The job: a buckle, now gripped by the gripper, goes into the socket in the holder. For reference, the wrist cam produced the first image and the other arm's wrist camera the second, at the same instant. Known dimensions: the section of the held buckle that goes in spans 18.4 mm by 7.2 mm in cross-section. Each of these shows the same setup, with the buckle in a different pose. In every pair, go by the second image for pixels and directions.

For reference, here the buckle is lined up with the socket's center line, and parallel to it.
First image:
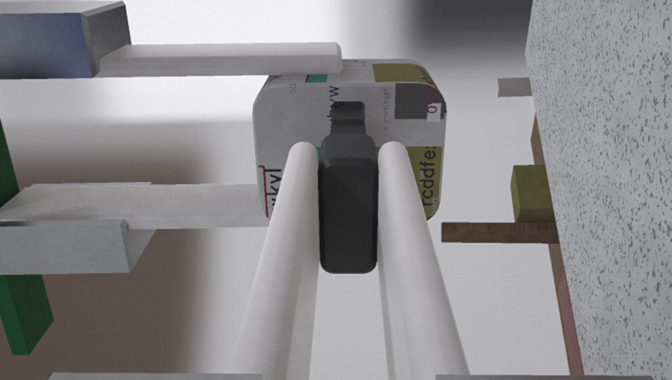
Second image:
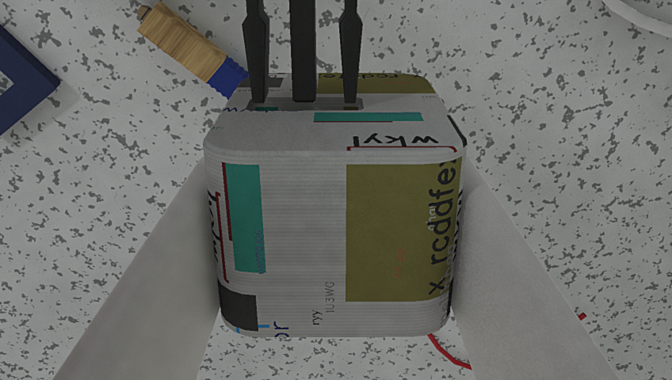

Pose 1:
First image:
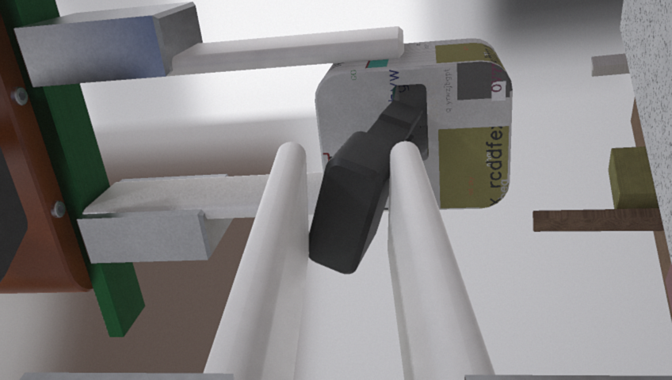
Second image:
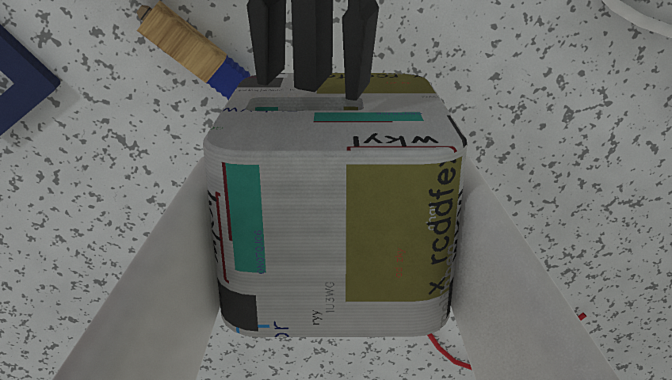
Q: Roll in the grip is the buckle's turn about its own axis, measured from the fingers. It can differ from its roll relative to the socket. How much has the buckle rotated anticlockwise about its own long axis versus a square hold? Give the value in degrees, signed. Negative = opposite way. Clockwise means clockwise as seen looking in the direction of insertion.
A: -14
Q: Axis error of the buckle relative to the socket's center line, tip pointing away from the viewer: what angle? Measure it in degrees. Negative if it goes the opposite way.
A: +11
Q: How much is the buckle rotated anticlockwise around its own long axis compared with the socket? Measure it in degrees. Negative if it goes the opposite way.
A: -20
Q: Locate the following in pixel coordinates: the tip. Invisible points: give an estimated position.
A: [313, 82]
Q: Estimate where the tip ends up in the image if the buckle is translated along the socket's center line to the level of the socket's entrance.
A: [314, 108]
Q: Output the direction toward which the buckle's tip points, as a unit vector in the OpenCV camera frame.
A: [-0.01, 0.81, 0.59]
